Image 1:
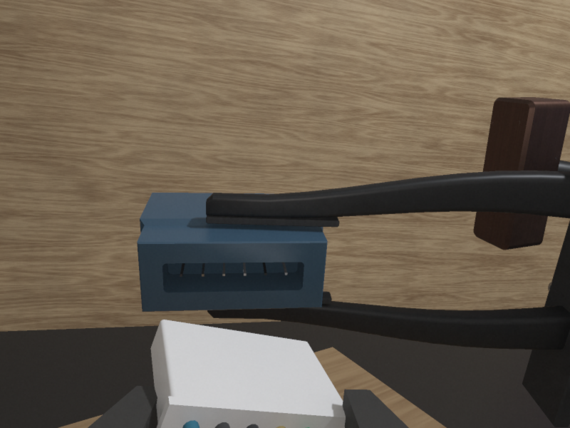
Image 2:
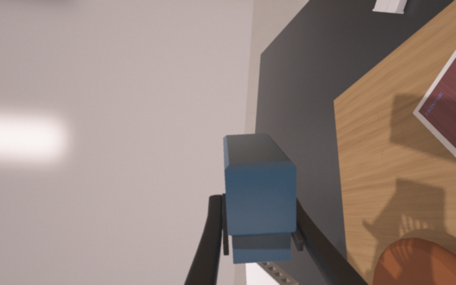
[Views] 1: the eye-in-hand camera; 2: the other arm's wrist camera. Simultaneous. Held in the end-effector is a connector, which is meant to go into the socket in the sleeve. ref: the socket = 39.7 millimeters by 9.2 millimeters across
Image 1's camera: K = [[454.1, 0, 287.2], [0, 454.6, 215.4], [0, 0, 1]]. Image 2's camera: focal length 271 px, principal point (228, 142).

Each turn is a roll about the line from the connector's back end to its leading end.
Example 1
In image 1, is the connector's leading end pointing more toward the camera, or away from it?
Away
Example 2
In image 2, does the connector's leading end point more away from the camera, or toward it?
Toward
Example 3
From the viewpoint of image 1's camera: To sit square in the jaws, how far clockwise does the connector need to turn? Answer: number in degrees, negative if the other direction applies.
-19
